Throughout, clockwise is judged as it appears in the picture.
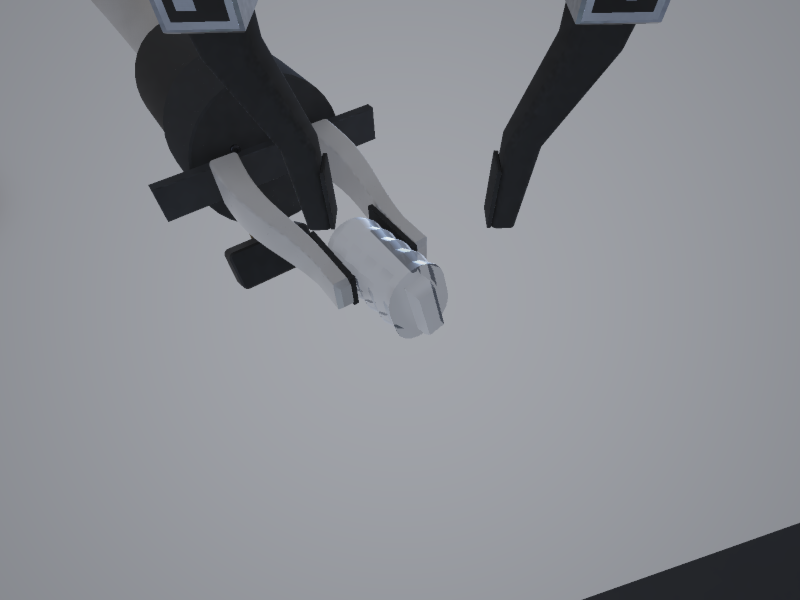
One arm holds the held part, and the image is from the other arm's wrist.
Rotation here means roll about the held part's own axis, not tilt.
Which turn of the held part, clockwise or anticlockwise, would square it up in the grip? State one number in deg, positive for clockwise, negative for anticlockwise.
9
